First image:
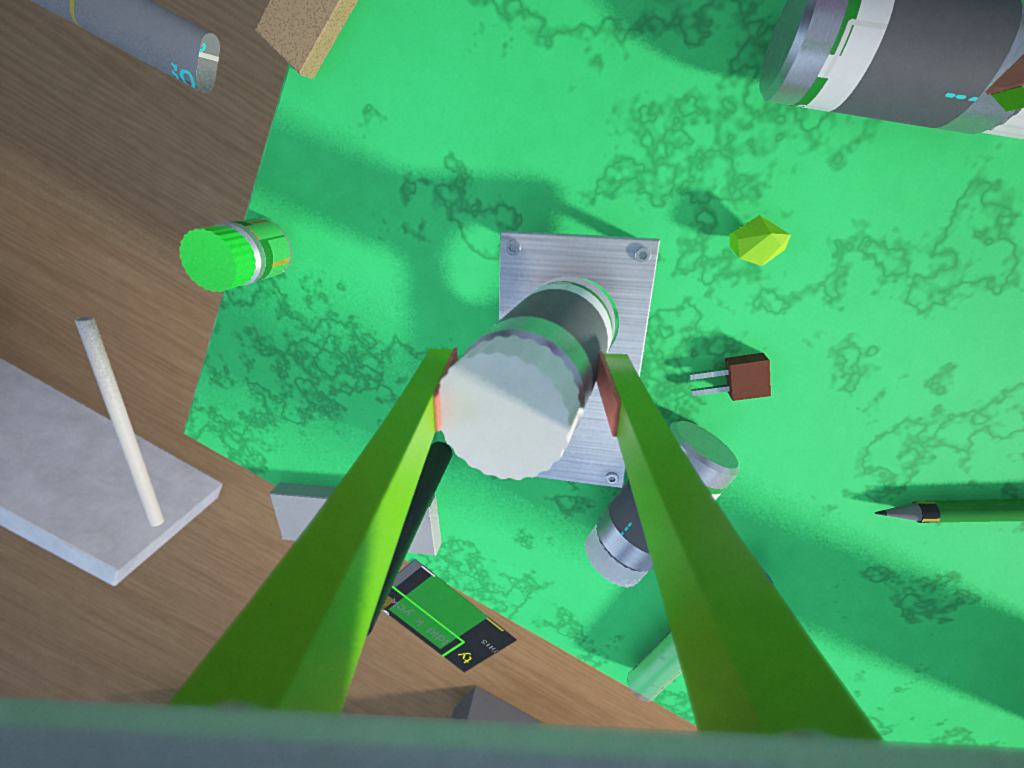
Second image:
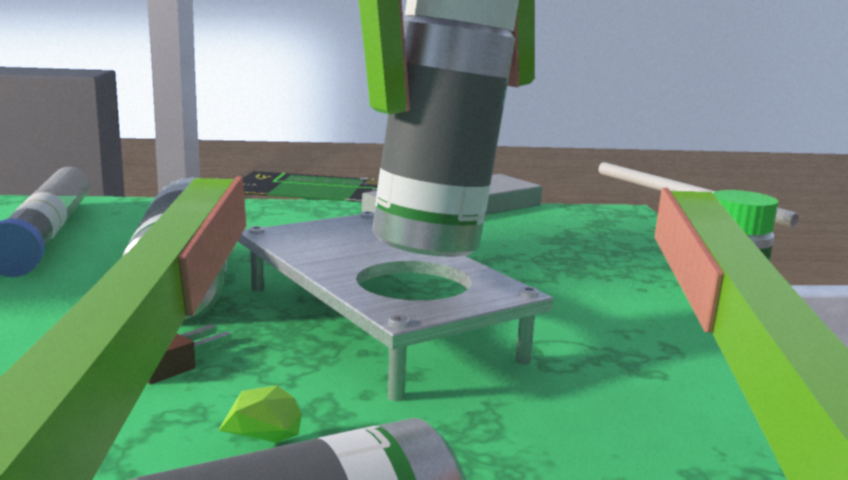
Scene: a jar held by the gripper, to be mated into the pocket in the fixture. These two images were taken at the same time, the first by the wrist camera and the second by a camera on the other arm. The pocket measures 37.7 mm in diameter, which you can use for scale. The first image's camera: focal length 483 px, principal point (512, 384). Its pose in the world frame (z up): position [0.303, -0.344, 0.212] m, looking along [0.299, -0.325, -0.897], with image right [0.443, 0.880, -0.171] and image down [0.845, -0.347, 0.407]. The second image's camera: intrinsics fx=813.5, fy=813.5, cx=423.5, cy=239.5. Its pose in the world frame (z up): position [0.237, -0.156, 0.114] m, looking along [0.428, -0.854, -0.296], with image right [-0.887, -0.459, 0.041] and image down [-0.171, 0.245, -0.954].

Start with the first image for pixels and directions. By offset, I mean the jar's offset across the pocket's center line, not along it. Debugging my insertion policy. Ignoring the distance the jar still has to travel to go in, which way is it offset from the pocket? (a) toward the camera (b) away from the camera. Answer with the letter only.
a

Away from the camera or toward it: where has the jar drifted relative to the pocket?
Toward it

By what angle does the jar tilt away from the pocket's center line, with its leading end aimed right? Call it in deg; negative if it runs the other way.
8

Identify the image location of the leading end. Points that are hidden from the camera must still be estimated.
(569, 321)

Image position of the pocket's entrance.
(571, 323)

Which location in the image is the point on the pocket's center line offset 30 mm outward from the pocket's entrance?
(566, 349)

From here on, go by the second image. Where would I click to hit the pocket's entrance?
(413, 279)

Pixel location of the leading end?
(425, 243)

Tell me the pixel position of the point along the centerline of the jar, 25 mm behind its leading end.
(437, 165)

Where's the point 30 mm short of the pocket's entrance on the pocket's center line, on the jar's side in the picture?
(417, 190)

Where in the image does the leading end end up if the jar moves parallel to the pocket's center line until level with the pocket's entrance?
(423, 283)

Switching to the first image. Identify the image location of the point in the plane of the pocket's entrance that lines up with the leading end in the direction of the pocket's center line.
(571, 311)

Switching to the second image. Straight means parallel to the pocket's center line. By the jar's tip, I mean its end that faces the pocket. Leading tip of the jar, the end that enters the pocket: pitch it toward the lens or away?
Away
